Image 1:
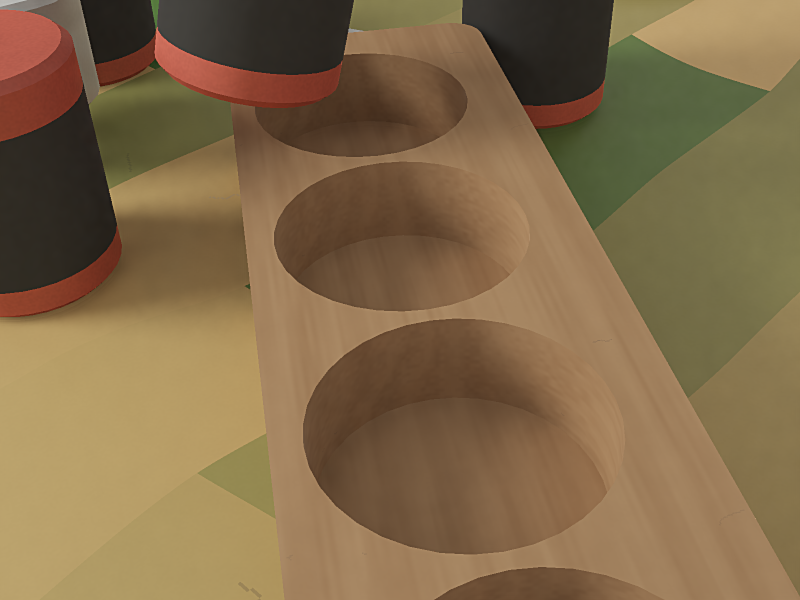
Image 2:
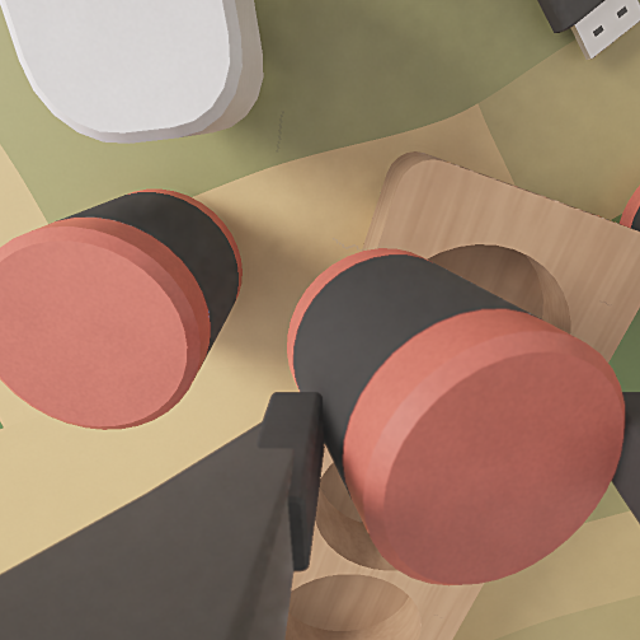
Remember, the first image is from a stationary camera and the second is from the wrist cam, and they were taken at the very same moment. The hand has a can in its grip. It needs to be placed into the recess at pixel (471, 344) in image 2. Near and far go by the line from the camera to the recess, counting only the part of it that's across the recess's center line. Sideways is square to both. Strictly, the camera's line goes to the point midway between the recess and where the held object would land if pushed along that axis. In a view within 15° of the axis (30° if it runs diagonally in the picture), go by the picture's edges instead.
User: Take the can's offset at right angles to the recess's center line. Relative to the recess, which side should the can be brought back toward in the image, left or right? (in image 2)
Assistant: Right

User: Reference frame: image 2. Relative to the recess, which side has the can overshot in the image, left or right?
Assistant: Left

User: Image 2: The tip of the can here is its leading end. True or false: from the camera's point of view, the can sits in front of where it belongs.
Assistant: True

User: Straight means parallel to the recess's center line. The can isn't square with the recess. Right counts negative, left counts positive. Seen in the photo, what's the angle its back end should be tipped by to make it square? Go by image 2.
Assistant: 15°

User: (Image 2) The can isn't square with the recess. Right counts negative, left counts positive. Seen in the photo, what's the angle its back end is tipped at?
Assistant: -15°
